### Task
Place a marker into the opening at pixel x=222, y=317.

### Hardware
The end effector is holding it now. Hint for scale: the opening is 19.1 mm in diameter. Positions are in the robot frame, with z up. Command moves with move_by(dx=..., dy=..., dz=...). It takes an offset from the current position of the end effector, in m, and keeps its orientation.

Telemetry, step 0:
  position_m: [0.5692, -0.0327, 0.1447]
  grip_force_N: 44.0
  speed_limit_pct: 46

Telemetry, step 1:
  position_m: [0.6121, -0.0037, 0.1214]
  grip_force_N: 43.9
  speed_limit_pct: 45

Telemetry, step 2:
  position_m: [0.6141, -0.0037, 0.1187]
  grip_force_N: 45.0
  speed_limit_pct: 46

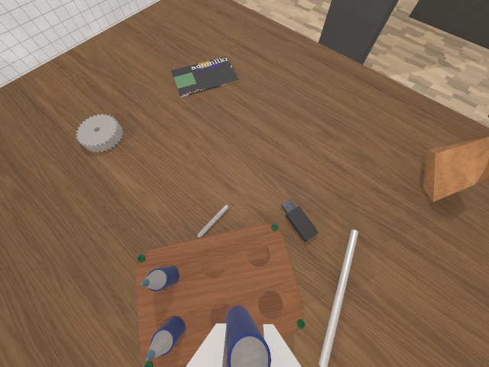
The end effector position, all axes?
[0.6141, -0.0037, 0.1187]
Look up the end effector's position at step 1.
[0.6121, -0.0037, 0.1214]
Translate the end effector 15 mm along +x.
move_by(dx=0.0150, dy=0.0000, dz=0.0000)
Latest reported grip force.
45.0 N
